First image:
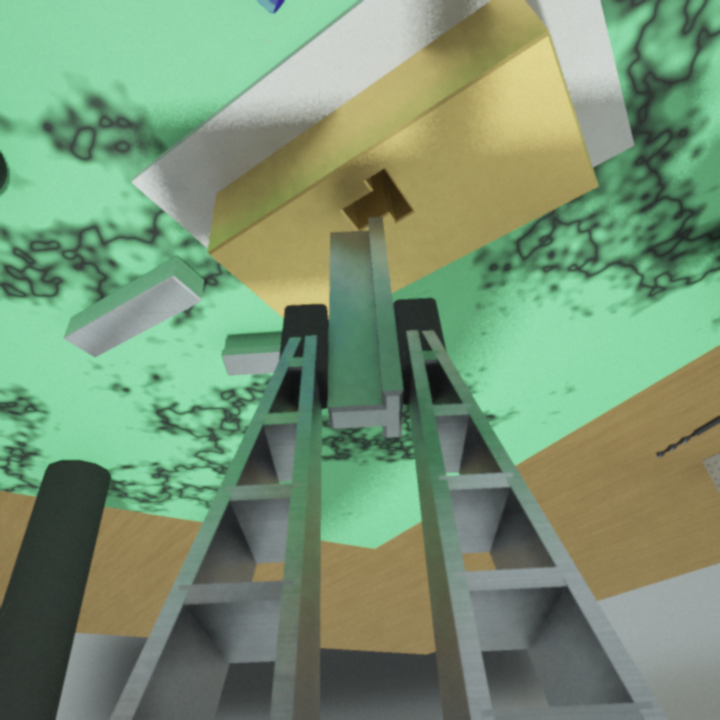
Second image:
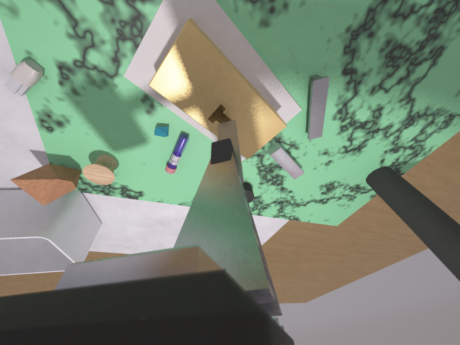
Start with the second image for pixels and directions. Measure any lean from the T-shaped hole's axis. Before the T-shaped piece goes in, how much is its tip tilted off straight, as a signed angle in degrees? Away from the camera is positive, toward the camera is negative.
-3°
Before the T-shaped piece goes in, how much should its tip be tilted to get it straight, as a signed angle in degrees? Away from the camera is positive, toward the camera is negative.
+3°
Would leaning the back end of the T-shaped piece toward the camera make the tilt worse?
No
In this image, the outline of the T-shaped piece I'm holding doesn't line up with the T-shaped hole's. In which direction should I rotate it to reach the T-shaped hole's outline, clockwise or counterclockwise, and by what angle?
Counterclockwise, 31°.
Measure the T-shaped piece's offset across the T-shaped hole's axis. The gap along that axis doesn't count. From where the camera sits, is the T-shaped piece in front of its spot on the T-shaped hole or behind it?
behind
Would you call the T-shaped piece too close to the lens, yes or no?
No
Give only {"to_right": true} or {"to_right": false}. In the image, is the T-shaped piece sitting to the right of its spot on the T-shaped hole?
{"to_right": true}
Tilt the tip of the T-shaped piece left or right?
Left
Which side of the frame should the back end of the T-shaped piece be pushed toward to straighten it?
Right
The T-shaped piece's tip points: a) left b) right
b
